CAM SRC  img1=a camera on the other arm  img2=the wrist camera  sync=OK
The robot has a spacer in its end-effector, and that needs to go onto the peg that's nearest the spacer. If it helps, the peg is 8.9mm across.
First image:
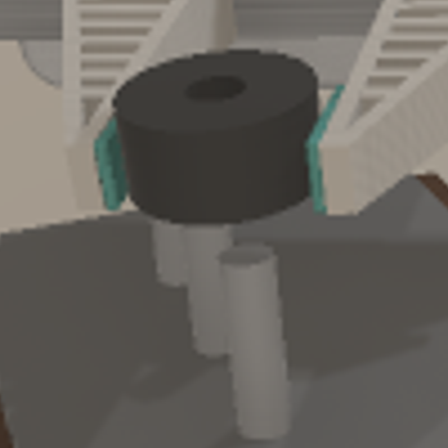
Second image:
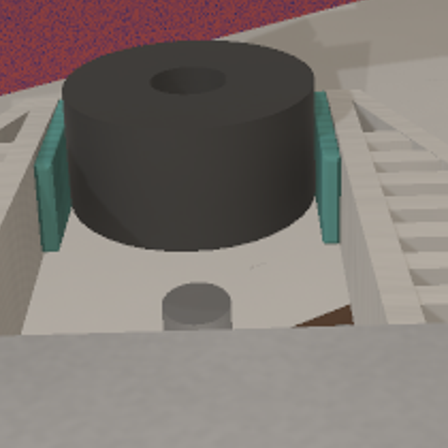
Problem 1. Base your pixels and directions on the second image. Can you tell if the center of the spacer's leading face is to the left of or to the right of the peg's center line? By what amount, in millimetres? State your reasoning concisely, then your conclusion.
Bottom at (193, 192), peg at (196, 303)
Gap along the axis ≈ 14.0 mm
Pushed straight on, it lands at (198, 285)
Its miss has a component of 3.1 px to the right
Scale that way ≈ 7.72 px/mm
Offset = 3.1 / 7.72 = 0.4 mm
=> 0.4 mm right
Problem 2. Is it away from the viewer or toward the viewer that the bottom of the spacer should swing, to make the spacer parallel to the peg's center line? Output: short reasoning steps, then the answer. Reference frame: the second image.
Bottom at (193, 192)
10 mm back along its center line: (190, 119)
If it were straight, that would be at (190, 122)
The difference has a component of 3.3 px away from the viewer
At about 3.78 px/mm, that's 3.3 / 3.78 = 0.9 mm
Its rear end leans asin(0.9 / 10) = 5° that way, so its bottom points toward the viewer
=> away
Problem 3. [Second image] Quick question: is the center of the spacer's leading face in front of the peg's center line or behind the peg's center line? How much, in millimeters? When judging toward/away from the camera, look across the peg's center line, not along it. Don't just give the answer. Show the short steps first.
The second image: bottom at (193, 192), peg at (196, 303)
The first image: bottom at (228, 180), peg at (246, 254)
Let g be the gap along the axis, d the offset away from the second image's camera, and s the offset to the right in the second image
s ≈ 0.4 mm
In the second image it looks 13.6 mm out along the axis: 0.8 g + 0.6 d = 13.6
In the first image it looks 11.6 mm out along the axis: 0.92 g - 0.37 d + 0.1 s = 11.6
Solving: g = 14.1 mm, d = 3.8 mm
=> 3.8 mm behind
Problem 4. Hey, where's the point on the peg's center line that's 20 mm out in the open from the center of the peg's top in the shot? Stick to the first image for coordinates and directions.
(232, 135)
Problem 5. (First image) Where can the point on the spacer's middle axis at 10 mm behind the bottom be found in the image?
(219, 120)
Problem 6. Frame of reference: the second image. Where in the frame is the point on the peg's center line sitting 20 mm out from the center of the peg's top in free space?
(189, 167)
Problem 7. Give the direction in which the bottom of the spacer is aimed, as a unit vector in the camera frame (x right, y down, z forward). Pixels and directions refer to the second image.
[0.03, 0.94, 0.34]
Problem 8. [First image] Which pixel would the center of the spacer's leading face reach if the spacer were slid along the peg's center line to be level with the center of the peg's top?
(238, 264)
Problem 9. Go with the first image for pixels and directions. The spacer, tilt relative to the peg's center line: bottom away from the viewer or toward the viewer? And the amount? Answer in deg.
5° away
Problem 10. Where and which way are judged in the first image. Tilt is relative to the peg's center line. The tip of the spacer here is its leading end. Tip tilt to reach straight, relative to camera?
5° toward the camera.
